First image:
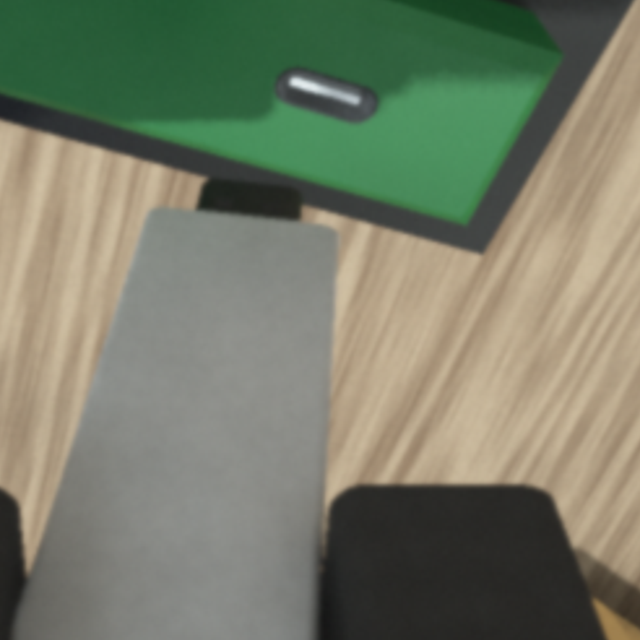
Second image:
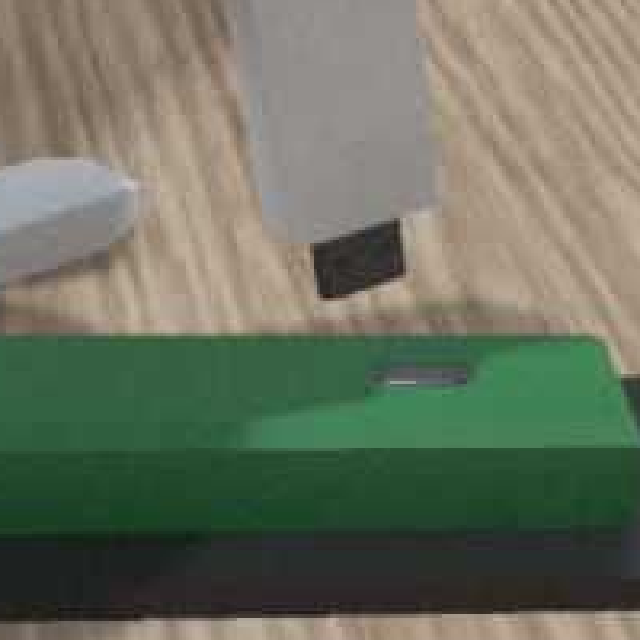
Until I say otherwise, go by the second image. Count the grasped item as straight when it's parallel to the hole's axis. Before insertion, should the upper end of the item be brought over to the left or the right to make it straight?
right
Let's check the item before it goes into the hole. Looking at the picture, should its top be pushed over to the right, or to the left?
Right
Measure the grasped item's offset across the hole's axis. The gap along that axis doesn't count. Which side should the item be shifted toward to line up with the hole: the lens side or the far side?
the far side
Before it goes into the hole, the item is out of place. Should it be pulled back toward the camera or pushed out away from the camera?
Pushed out
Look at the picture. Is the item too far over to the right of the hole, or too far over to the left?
left
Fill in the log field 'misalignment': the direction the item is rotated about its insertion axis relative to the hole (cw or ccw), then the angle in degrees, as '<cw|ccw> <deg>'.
ccw 19
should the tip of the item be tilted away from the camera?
no
